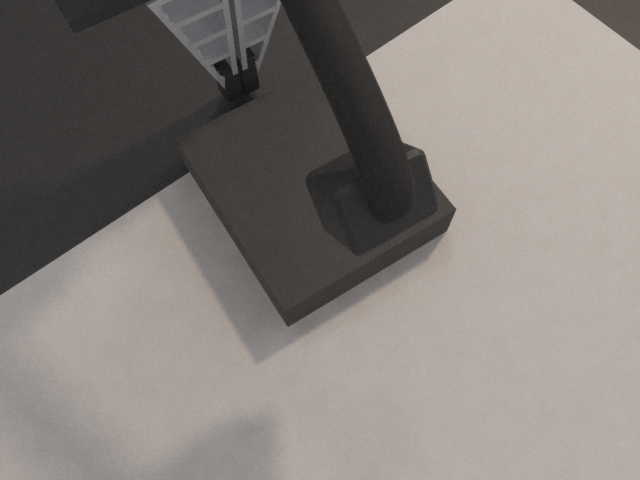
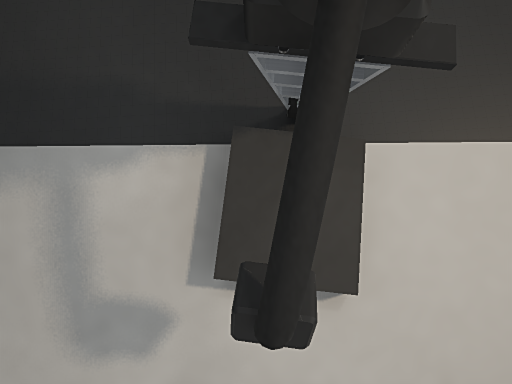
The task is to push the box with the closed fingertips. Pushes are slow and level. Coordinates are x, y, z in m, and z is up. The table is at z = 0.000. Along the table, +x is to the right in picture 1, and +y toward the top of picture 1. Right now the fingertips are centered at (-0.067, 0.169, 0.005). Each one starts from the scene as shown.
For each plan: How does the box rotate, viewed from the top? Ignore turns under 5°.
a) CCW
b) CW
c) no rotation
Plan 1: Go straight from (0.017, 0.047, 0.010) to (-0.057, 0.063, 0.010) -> b
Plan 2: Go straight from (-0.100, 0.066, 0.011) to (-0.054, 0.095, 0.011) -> c
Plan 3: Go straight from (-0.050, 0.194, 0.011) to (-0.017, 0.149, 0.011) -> b
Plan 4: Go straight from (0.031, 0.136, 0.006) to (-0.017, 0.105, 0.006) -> b
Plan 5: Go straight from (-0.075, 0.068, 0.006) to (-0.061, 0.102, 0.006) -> b
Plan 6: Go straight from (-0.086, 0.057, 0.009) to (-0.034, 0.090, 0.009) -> a
